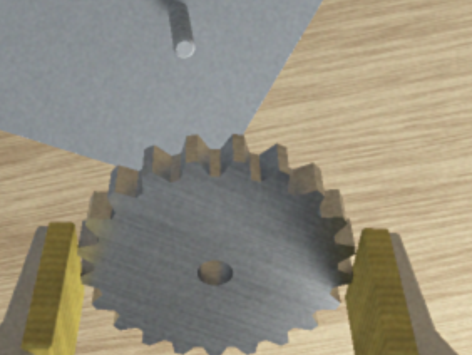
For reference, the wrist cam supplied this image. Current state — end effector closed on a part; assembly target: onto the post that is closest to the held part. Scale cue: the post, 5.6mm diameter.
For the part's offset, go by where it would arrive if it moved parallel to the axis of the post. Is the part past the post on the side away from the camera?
Yes
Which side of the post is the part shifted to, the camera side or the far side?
The far side, 3.4 mm.
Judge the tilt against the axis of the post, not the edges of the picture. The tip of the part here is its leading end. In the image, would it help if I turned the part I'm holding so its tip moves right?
No
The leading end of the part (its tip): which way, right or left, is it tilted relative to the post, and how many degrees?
Right, 6.2°
